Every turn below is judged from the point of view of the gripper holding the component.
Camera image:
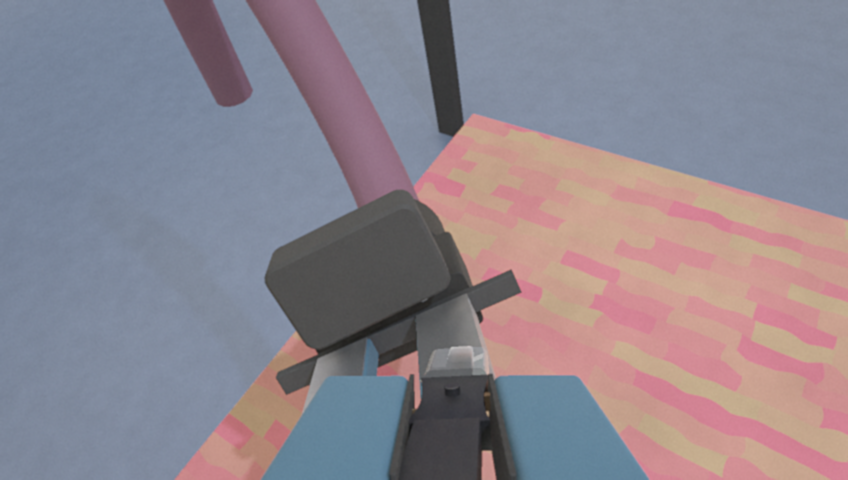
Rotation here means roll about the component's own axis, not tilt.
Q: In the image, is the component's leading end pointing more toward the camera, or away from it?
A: Away

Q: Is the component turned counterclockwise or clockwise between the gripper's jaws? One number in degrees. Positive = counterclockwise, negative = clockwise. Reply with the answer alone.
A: 4
